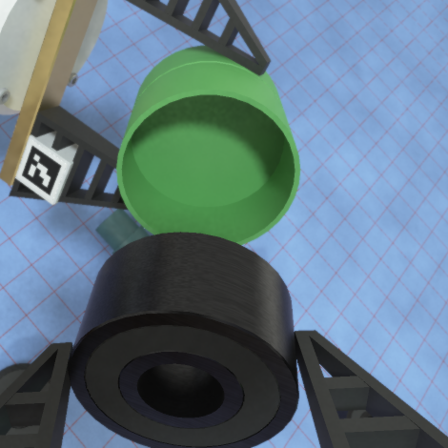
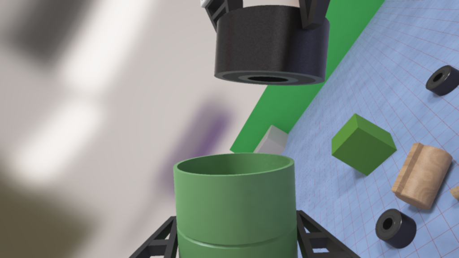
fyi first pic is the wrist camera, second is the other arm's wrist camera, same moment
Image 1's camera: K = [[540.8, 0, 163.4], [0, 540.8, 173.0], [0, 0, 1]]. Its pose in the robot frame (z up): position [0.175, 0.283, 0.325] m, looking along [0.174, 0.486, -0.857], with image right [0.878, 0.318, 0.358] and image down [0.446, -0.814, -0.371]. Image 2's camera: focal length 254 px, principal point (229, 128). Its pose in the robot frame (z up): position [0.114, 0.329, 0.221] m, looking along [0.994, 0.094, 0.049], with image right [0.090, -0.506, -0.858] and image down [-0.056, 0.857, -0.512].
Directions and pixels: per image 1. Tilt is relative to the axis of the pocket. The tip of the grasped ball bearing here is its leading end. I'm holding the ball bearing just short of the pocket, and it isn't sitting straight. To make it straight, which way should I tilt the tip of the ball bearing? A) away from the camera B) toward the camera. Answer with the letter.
A

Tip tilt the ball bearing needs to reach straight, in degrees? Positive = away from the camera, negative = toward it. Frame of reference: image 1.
+5°

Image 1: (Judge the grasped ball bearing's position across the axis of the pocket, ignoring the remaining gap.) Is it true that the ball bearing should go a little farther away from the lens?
No

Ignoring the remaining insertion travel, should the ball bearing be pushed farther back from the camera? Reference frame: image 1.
No.
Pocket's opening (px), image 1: (207, 176)
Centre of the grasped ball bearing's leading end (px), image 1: (190, 308)
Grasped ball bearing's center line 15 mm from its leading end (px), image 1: (182, 372)
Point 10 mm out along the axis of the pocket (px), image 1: (207, 198)
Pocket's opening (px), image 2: (233, 161)
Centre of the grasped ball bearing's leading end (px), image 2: (267, 79)
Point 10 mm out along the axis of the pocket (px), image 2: (232, 134)
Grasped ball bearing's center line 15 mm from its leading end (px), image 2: (270, 38)
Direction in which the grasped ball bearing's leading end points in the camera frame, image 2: [-0.06, 1.00, 0.08]
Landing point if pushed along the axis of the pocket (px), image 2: (271, 158)
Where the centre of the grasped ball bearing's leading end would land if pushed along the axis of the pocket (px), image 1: (193, 226)

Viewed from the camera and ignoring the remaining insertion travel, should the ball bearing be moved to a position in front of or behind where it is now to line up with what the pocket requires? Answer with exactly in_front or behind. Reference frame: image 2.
in_front

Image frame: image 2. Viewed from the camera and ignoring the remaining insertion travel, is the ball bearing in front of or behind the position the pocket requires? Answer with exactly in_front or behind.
behind
